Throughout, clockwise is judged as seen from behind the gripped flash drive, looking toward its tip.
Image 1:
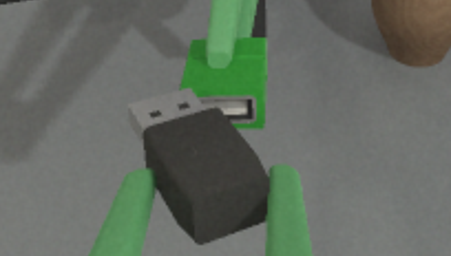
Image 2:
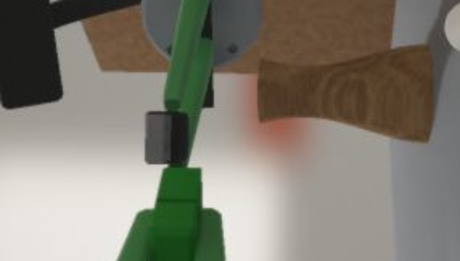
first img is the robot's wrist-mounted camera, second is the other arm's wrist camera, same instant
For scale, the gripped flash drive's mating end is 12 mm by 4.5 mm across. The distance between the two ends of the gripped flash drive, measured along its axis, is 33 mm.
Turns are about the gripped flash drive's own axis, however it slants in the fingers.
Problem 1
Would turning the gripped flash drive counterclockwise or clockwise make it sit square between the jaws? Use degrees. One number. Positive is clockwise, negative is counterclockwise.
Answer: -1
